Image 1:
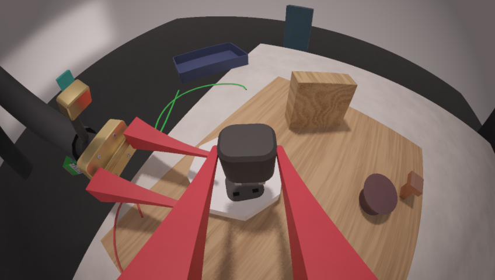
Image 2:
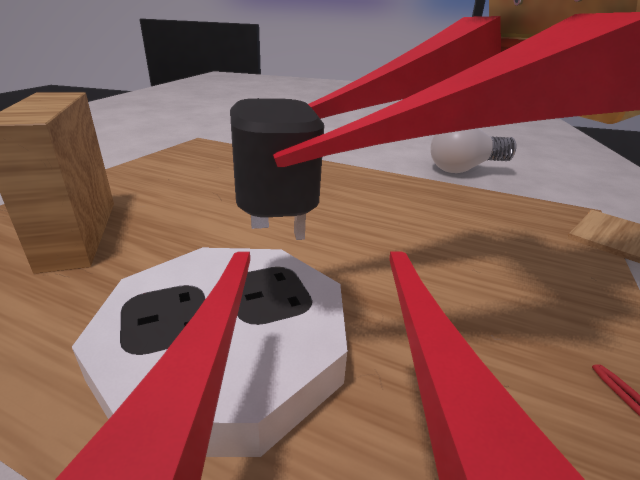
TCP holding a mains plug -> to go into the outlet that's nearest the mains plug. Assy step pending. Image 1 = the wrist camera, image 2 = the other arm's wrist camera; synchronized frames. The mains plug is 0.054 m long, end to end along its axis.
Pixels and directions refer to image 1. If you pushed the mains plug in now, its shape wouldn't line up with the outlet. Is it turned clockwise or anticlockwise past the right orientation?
It's turned clockwise past it.
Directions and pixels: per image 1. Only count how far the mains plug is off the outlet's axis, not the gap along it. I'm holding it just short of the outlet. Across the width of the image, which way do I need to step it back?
To the left.
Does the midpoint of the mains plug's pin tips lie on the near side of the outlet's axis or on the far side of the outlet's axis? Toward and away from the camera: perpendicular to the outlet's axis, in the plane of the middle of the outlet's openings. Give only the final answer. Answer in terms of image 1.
near side
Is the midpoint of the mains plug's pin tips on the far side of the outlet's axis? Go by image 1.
no
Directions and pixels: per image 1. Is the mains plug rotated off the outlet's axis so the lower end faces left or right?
right
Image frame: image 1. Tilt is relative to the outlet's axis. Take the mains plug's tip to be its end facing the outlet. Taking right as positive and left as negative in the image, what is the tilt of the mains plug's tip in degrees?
3°
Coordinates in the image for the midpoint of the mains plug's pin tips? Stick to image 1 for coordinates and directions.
(250, 174)
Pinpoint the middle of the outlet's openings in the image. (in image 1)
(244, 184)
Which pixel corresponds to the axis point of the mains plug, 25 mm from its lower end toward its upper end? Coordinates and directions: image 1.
(248, 160)
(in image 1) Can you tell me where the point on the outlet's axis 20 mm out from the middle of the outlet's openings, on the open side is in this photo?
(243, 176)
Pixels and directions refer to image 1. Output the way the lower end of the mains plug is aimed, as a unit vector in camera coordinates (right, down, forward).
[0.06, 0.63, 0.77]
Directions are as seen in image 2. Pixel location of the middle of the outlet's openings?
(268, 292)
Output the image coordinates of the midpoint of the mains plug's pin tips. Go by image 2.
(275, 225)
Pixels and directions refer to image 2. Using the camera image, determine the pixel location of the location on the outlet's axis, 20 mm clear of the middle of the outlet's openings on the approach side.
(267, 259)
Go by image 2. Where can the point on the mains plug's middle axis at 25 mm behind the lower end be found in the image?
(275, 177)
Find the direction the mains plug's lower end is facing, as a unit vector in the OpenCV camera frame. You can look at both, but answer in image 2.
[-0.06, 0.84, 0.54]
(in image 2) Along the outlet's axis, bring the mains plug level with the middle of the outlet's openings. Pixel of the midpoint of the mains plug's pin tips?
(276, 283)
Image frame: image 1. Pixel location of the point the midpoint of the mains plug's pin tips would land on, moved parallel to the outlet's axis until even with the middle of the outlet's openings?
(250, 188)
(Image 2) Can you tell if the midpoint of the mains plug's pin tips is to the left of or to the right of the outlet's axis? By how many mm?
4.3 mm right
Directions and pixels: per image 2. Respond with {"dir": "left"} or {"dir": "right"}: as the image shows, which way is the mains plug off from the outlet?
{"dir": "right"}
